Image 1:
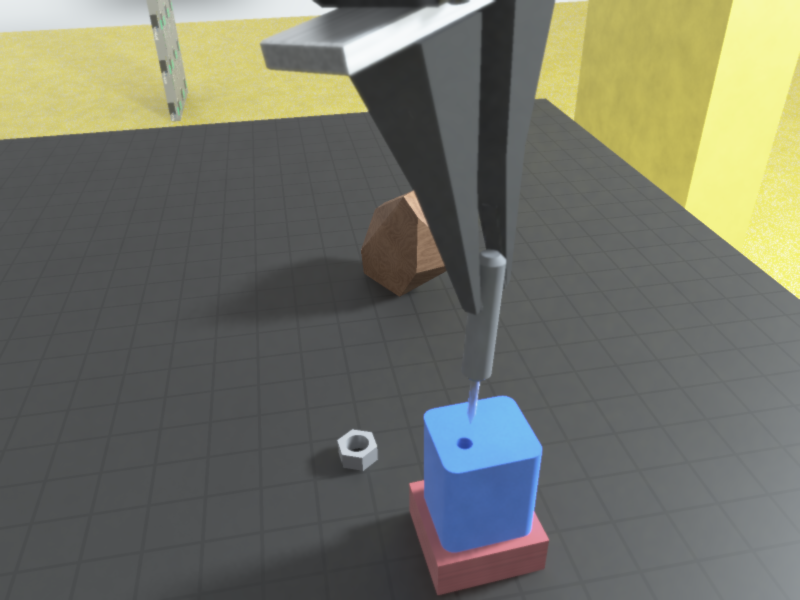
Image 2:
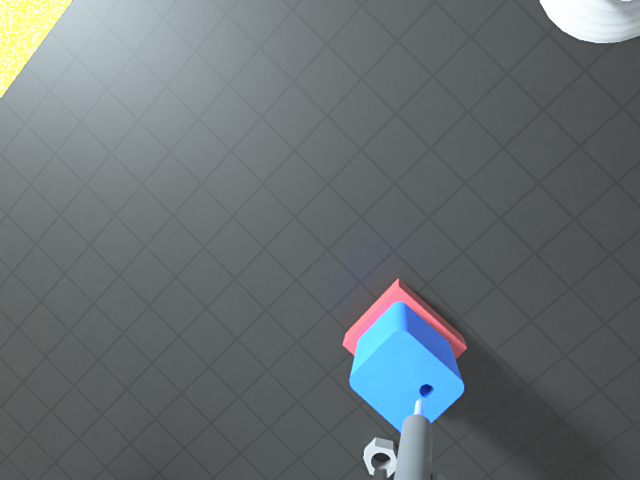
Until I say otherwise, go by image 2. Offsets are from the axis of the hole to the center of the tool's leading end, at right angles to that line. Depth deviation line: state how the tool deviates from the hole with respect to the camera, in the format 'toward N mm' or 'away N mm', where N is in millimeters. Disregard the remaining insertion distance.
toward 1 mm
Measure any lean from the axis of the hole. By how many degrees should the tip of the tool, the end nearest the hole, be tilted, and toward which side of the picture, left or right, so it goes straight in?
5° to the left
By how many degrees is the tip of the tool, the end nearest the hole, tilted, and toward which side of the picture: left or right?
5° to the right
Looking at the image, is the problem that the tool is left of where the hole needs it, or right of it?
It's left of it.
